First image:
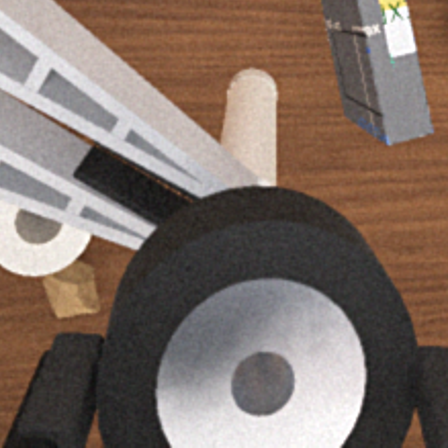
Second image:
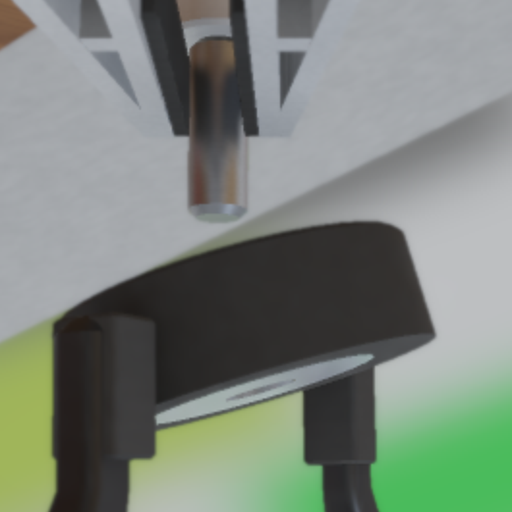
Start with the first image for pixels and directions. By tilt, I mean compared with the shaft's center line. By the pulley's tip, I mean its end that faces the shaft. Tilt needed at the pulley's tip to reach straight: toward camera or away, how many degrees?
Toward, 15°

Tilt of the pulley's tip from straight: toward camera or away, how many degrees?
Away, 15°

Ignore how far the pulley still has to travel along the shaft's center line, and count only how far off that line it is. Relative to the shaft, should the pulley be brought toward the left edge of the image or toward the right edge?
It should be brought toward the left edge.

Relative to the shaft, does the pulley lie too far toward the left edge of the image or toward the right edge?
It lies too far toward the right edge.

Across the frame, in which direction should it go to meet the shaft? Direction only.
left

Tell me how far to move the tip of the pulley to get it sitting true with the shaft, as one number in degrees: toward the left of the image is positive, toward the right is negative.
-7°

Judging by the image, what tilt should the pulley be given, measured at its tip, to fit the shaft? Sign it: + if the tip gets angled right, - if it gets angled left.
7°

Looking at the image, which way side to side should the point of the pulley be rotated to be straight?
Right
